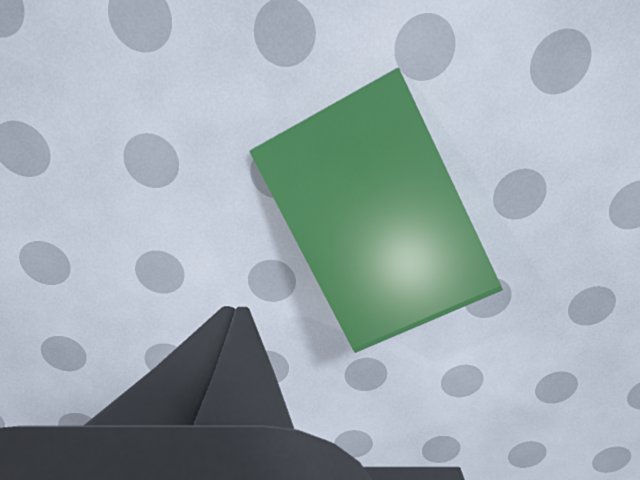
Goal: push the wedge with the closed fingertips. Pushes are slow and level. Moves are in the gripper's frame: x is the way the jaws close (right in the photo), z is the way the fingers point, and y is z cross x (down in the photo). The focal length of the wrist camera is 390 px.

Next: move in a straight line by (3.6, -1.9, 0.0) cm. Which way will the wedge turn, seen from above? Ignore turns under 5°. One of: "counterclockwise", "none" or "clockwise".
none

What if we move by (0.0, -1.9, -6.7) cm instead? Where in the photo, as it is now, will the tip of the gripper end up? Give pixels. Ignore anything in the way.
(153, 446)

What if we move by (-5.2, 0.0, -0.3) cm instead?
(81, 320)

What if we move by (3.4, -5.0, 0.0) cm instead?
(338, 175)
